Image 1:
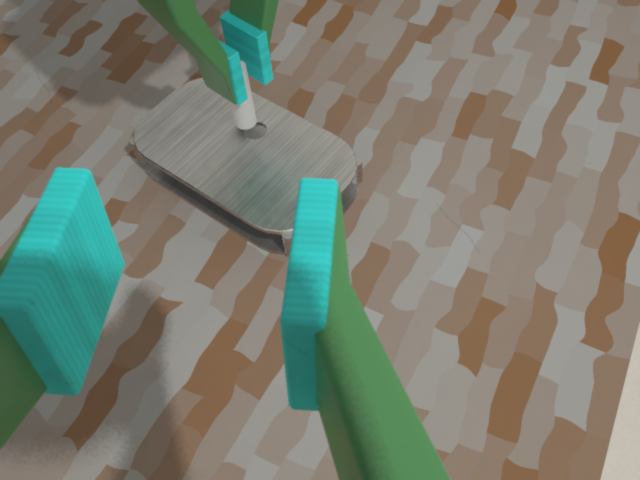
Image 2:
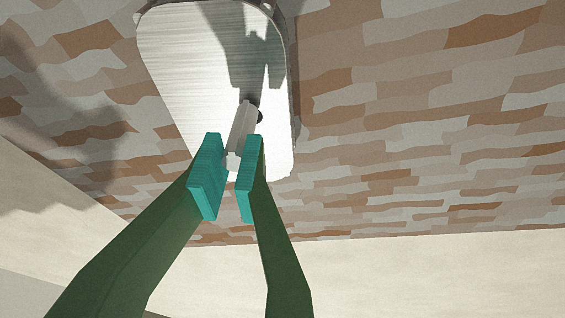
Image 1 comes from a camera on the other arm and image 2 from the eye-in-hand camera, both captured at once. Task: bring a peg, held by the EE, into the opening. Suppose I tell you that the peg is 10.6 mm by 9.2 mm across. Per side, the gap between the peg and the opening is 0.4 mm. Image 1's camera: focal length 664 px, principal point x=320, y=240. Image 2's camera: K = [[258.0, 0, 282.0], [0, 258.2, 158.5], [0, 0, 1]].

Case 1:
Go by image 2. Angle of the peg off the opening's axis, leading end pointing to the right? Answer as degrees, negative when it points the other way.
0
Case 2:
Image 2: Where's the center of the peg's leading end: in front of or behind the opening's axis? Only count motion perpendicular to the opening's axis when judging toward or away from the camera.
in front
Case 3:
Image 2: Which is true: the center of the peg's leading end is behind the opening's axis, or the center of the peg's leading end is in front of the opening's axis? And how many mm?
in front, 4.3 mm
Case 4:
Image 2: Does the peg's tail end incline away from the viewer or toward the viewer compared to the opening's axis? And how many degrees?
0°
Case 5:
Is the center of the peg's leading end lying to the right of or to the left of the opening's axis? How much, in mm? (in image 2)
left, 2.0 mm
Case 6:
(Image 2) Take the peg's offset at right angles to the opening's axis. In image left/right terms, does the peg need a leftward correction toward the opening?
No
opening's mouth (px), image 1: x=255, y=130
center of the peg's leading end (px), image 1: x=245, y=121
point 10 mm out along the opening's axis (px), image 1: x=252, y=113
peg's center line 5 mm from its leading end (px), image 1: x=243, y=113
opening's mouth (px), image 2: x=251, y=116
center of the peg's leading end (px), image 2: x=247, y=111
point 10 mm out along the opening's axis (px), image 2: x=247, y=131
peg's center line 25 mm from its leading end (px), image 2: x=236, y=154
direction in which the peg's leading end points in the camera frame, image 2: [0.08, -0.75, 0.66]
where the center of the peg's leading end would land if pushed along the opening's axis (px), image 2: x=249, y=107
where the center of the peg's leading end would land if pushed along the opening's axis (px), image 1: x=246, y=126
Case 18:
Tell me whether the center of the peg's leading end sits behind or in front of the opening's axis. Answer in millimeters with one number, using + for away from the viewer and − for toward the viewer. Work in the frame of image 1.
+3.4
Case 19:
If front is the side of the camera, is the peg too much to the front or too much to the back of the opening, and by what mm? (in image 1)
Too much to the back, 3.4 mm.
